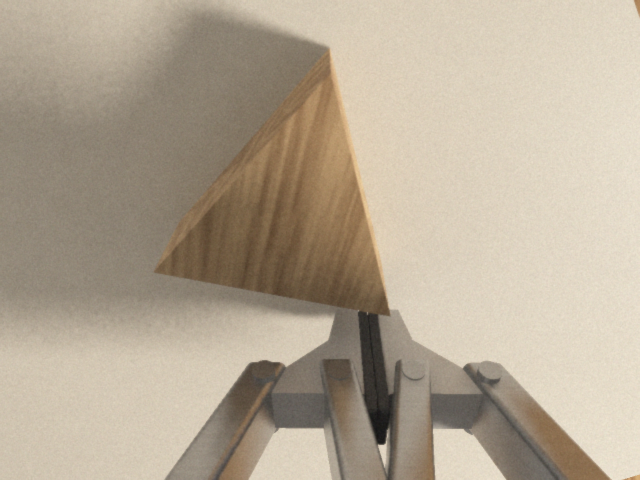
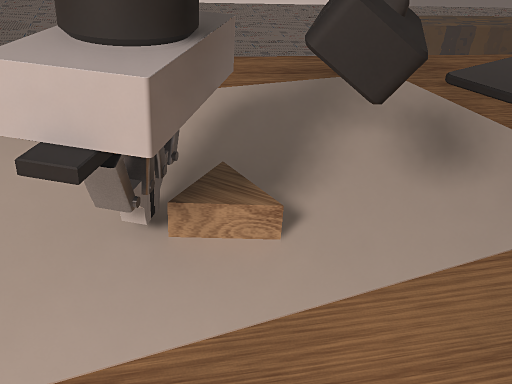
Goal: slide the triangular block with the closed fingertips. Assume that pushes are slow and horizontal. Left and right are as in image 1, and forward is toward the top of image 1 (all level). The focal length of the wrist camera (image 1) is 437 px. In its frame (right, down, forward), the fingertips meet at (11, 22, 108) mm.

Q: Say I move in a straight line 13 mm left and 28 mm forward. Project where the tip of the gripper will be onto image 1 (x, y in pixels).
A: (311, 233)

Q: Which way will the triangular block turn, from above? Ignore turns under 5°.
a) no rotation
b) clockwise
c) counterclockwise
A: c

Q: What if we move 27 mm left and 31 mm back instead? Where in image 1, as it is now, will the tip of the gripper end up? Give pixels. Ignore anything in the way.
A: (265, 401)
